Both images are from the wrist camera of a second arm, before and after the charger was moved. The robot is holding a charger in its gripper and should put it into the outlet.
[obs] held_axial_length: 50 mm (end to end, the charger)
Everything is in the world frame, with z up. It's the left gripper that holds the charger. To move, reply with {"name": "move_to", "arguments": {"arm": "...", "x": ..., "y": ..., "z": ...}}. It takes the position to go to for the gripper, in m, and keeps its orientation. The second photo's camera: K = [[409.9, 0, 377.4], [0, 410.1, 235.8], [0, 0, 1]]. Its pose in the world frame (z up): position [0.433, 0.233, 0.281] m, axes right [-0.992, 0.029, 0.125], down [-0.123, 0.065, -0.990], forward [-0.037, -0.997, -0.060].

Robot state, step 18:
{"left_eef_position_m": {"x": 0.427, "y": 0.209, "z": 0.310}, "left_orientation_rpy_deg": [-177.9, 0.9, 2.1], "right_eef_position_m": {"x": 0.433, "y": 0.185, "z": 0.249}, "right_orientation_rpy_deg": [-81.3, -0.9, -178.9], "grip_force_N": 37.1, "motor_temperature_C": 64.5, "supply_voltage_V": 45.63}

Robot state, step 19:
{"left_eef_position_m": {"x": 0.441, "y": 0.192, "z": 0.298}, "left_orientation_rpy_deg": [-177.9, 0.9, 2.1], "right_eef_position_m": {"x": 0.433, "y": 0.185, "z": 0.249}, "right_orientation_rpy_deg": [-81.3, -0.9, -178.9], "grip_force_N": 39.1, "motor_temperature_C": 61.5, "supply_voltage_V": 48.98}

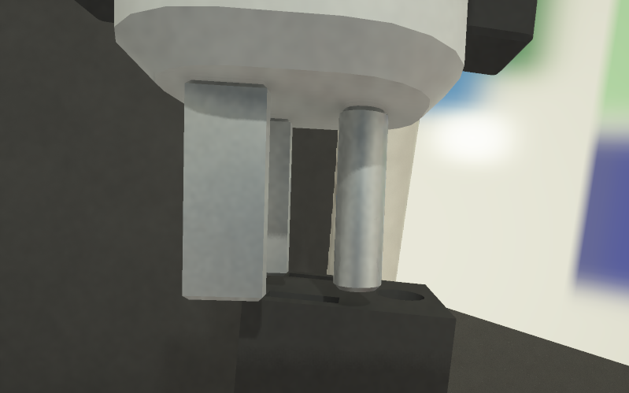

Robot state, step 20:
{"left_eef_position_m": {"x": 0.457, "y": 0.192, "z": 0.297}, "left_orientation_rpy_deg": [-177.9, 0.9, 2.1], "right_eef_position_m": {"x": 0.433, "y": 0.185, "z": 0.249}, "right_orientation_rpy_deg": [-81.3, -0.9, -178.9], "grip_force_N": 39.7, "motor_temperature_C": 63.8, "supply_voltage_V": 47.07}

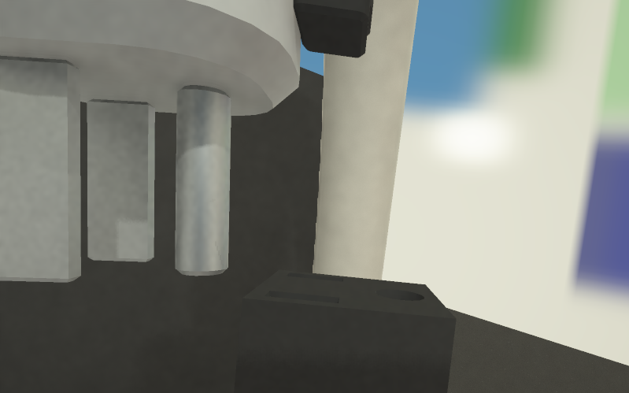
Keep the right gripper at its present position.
{"name": "move_to", "arguments": {"arm": "right", "x": 0.433, "y": 0.185, "z": 0.249}}
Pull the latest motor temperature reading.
63.8 C
